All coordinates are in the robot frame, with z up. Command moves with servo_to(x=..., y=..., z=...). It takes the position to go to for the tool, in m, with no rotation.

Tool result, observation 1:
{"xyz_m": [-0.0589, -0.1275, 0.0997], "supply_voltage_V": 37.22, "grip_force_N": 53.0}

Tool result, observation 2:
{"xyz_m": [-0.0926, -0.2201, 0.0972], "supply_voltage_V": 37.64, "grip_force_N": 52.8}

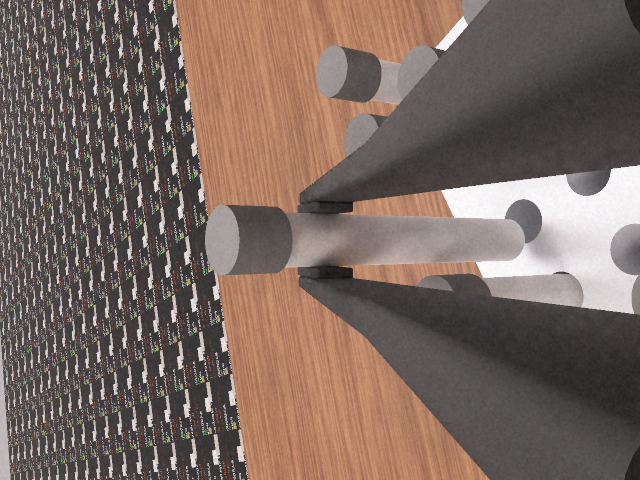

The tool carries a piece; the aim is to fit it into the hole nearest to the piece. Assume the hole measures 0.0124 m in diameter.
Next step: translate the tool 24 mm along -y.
servo_to(x=-0.0926, y=-0.2441, z=0.0972)
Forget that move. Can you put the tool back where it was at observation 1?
servo_to(x=-0.0589, y=-0.1275, z=0.0997)
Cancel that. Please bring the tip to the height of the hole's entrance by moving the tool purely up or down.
servo_to(x=-0.0926, y=-0.2201, z=0.0891)
